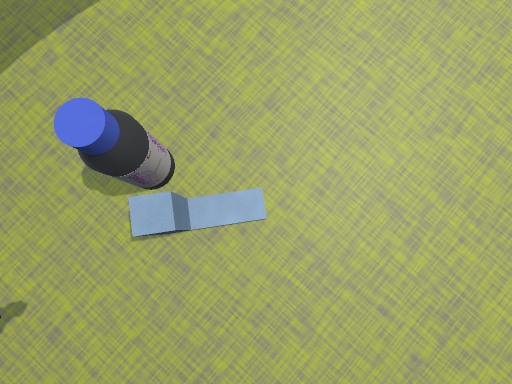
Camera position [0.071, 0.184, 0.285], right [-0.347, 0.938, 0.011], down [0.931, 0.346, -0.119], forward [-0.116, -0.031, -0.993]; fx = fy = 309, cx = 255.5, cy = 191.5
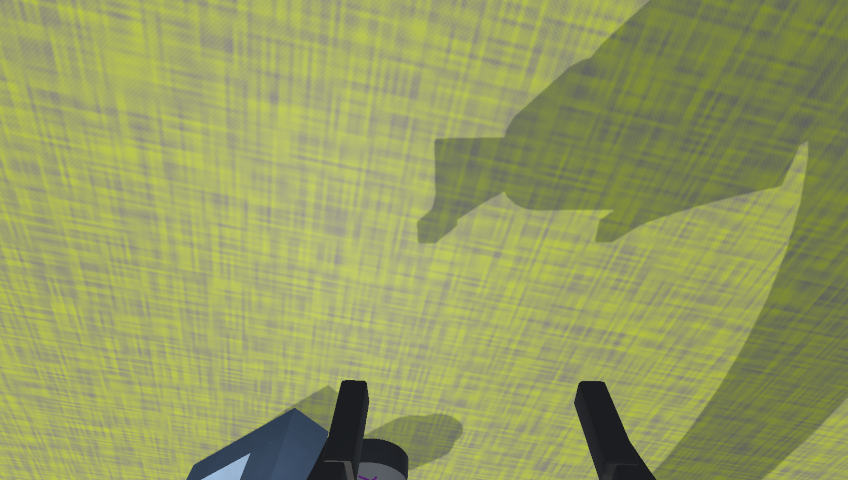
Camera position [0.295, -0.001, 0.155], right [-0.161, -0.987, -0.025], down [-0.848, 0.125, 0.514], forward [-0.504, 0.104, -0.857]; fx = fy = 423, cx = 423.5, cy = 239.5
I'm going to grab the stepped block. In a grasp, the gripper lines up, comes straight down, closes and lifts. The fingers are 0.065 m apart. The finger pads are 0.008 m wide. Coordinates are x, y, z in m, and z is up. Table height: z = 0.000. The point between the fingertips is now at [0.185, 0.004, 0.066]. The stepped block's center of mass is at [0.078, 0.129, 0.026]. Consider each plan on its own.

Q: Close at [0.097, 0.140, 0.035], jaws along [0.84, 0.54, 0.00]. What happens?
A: A finger hits the stepped block on the way in.

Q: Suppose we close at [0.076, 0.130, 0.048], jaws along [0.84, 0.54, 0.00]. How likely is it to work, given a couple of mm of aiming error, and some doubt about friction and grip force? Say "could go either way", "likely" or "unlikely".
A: could go either way

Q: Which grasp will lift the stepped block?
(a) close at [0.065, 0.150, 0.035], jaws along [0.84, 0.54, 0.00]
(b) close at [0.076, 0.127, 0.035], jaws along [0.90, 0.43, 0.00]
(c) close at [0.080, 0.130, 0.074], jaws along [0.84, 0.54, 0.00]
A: (b)
